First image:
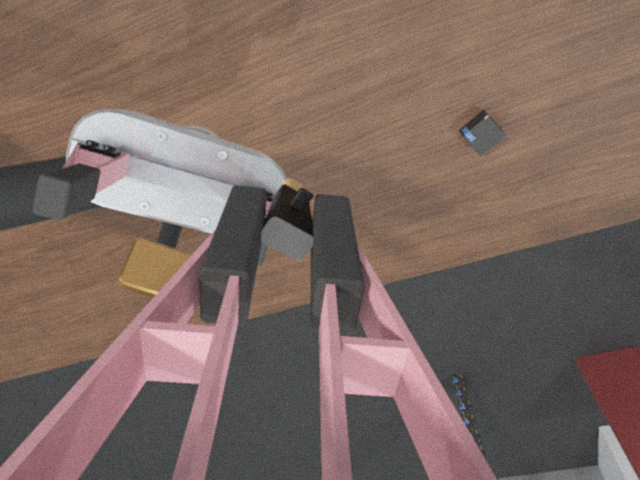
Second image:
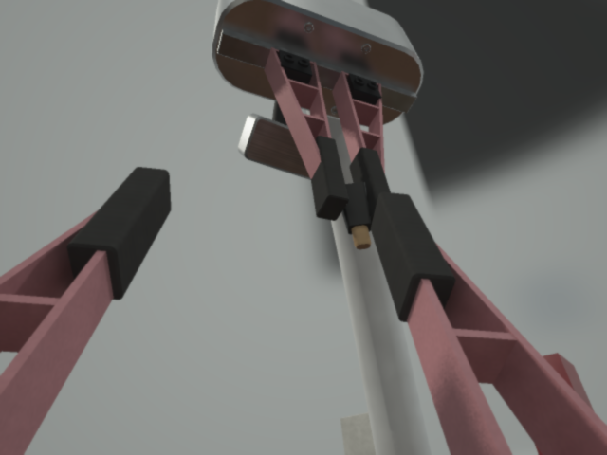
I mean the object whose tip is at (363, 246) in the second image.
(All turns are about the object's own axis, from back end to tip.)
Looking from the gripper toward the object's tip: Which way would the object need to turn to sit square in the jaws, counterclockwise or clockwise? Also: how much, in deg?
27° counterclockwise

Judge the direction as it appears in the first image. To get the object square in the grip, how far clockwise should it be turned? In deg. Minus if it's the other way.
-27

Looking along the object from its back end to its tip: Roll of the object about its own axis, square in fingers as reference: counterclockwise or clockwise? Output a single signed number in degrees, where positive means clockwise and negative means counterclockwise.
27

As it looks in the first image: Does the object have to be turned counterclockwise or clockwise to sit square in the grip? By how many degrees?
27° counterclockwise
